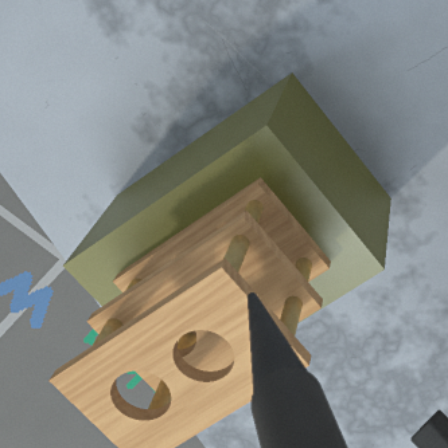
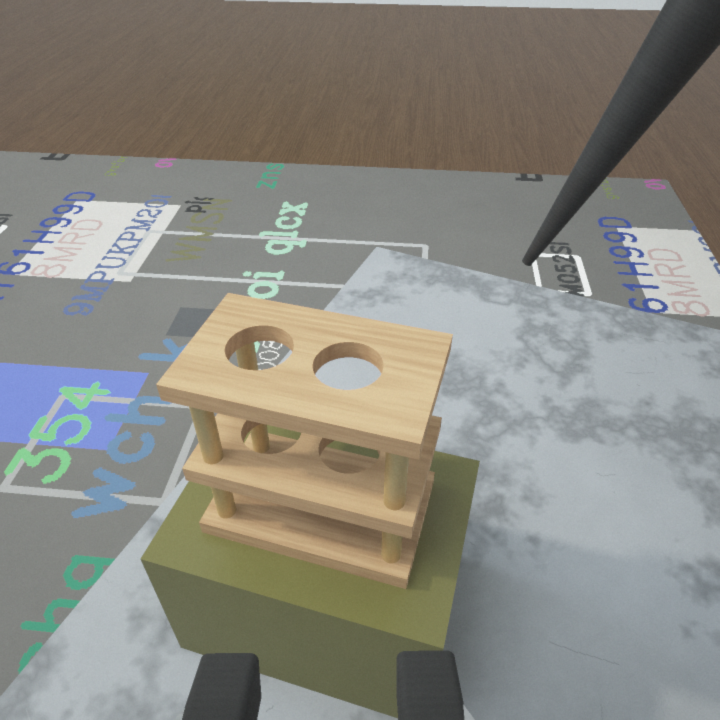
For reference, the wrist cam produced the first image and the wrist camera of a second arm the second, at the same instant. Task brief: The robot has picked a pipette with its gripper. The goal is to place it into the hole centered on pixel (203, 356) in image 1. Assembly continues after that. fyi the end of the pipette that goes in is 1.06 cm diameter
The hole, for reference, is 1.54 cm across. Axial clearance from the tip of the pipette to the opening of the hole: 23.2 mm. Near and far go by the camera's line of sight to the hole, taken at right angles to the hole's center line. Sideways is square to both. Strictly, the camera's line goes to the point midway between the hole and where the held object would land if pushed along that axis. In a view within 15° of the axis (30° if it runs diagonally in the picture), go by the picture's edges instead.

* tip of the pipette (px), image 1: x=252, y=297
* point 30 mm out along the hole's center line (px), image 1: x=173, y=433
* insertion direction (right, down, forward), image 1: [-0.01, -0.39, 0.92]
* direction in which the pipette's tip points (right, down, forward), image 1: [-0.30, -0.21, 0.93]
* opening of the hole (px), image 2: x=348, y=364
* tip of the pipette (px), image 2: x=526, y=262
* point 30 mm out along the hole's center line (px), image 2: x=345, y=244
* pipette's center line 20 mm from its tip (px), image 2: x=585, y=177
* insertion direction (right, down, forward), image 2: [0.00, 0.74, 0.67]
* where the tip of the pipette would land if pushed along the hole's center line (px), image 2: x=507, y=351
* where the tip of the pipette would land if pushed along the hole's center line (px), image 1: x=269, y=247

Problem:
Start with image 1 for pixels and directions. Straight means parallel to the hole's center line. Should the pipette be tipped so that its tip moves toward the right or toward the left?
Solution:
Its tip should move toward the right.

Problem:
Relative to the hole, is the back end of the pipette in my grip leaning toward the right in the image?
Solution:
Yes

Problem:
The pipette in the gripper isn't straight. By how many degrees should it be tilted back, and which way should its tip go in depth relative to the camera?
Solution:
16°, tip toward the camera

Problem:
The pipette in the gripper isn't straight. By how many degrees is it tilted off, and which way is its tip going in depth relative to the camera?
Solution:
16°, tip away from the camera

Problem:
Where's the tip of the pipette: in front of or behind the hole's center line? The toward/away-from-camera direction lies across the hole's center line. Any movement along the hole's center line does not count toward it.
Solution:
in front

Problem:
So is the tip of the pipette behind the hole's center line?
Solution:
no

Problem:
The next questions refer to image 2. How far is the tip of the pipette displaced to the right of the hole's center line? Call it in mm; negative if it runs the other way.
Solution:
34.5

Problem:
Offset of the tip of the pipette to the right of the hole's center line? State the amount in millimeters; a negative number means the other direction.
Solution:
34.5
